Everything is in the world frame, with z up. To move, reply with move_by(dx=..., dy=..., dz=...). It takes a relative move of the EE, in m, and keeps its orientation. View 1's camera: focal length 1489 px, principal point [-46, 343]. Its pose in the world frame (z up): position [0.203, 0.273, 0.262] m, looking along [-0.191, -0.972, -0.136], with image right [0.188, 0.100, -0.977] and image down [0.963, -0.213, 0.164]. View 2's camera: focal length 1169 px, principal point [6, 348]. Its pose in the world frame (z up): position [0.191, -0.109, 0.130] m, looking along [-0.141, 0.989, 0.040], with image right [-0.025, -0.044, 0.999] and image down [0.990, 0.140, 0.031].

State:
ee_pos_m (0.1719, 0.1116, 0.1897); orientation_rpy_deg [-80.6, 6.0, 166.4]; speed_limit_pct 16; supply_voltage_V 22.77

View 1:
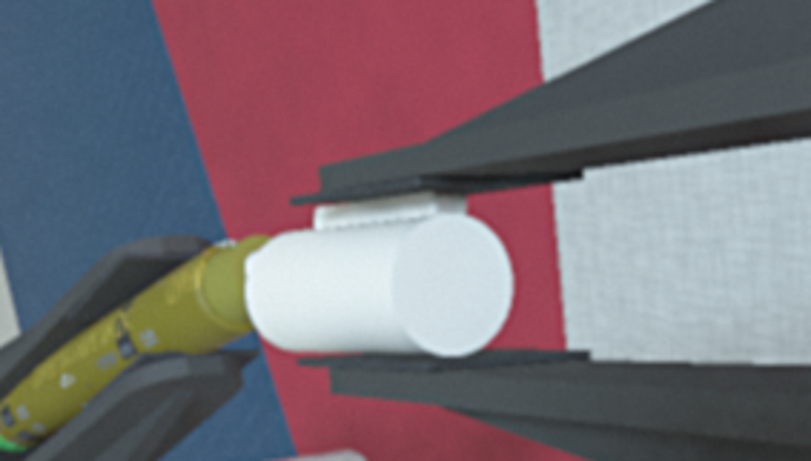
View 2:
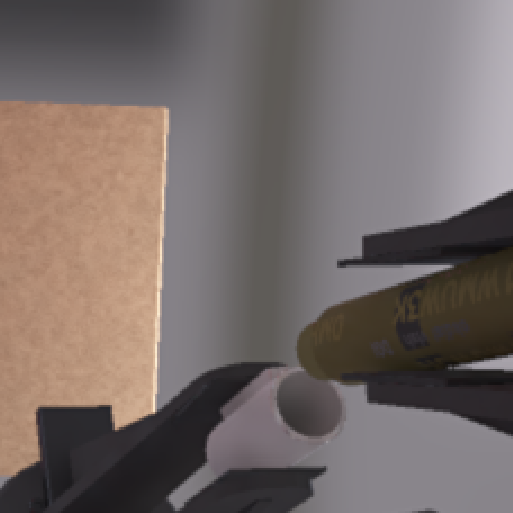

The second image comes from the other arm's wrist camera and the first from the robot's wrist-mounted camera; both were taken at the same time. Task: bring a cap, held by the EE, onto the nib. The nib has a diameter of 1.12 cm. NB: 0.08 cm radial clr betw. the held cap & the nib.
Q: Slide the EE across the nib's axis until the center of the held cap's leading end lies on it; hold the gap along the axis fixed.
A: move_by(dx=-0.0071, dy=-0.0012, dz=-0.0060)
